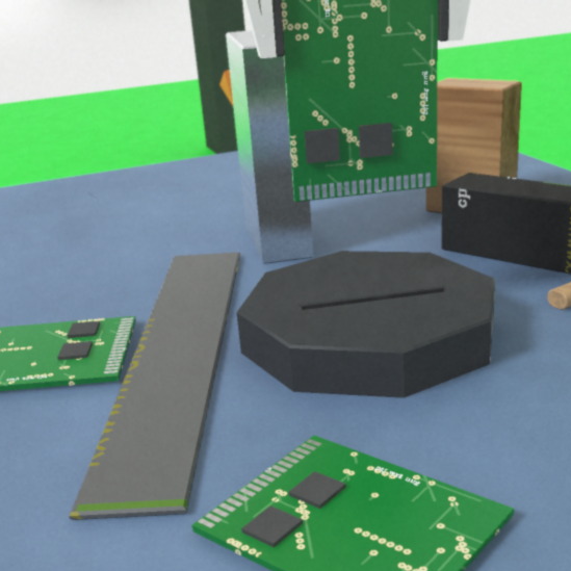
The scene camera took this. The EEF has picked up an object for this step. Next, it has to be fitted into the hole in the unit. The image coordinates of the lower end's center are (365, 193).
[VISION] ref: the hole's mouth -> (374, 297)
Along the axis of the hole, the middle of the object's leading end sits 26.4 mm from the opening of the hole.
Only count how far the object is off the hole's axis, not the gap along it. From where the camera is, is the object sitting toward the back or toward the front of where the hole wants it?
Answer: back
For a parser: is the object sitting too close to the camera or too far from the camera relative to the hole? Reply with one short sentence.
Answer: It is too far from the camera.
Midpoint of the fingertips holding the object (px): (361, 47)
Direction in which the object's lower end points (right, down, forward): [0.06, 0.88, 0.46]
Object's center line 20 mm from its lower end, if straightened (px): (363, 116)
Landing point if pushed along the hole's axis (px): (369, 286)
